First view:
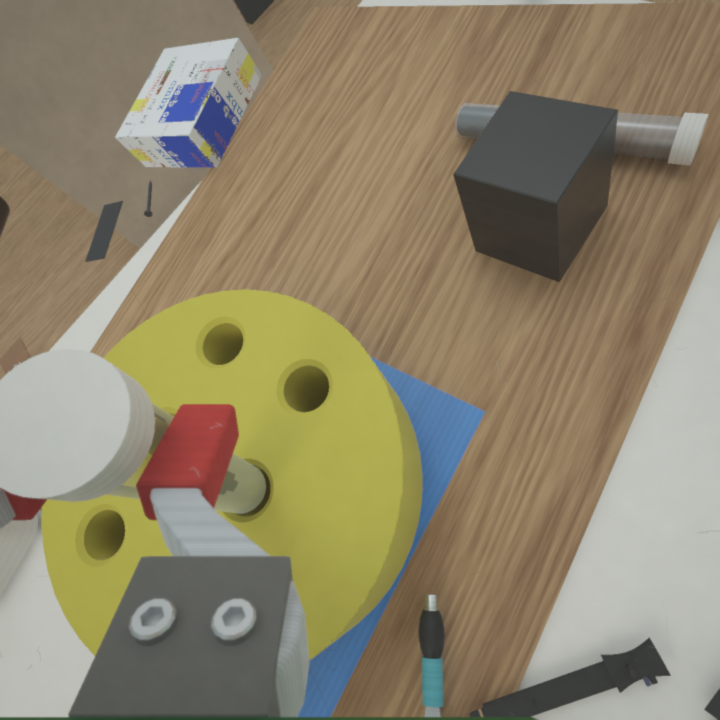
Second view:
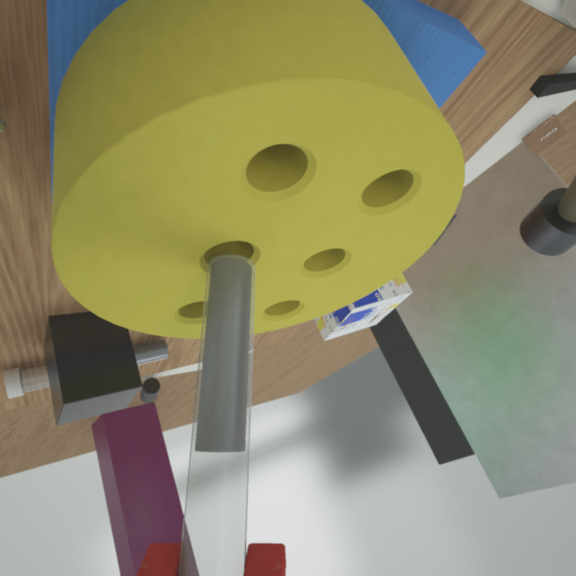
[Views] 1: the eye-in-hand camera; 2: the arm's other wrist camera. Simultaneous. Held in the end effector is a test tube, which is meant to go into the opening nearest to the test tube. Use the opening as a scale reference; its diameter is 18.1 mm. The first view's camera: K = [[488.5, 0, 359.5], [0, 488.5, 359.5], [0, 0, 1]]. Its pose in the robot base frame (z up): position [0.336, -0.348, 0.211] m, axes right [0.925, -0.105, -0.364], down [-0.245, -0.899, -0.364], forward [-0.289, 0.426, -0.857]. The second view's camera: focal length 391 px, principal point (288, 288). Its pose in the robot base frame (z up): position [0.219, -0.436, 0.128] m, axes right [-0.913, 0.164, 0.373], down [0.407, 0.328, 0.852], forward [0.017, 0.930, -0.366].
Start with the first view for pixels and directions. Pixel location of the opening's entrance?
(244, 489)
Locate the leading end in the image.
(242, 488)
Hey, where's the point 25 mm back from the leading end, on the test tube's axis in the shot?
(223, 481)
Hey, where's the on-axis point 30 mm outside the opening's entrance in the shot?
(198, 483)
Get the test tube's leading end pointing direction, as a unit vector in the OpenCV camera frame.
[0.00, 0.33, 0.94]
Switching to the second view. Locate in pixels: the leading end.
(231, 264)
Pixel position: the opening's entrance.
(230, 259)
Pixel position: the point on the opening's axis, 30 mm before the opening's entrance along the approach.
(247, 335)
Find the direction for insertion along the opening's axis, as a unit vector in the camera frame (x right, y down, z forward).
[-0.25, -0.86, 0.45]
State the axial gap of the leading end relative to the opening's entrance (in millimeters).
2.0
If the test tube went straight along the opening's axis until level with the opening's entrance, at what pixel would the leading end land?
(230, 259)
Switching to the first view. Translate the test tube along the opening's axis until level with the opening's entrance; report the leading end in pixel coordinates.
(244, 488)
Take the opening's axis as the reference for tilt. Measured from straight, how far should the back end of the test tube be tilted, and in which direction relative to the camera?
14°, away from the camera
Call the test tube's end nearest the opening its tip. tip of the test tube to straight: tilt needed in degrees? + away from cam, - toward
-14°
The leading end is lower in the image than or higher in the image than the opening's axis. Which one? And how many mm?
0.4 mm higher
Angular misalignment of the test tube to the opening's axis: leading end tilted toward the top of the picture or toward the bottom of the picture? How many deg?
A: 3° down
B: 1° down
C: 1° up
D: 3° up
A
